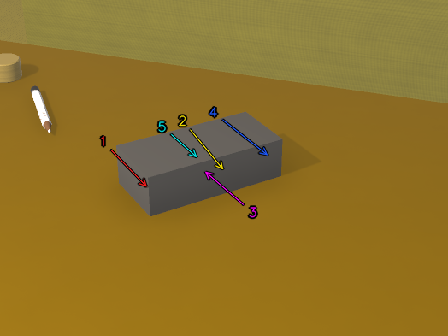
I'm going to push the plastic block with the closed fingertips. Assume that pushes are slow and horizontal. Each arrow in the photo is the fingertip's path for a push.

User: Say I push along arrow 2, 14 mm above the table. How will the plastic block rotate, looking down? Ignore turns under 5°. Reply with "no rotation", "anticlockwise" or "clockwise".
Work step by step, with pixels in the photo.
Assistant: The push goes from (190, 129) to (222, 168).
In the photo, it goes mostly down.
The center of mass is at (200, 161). Projected to the push's height, it's at (200, 166).
The push's line passes right of the center of mass.
Pushing down, right of the center of mass, turns it clockwise.
Answer: clockwise
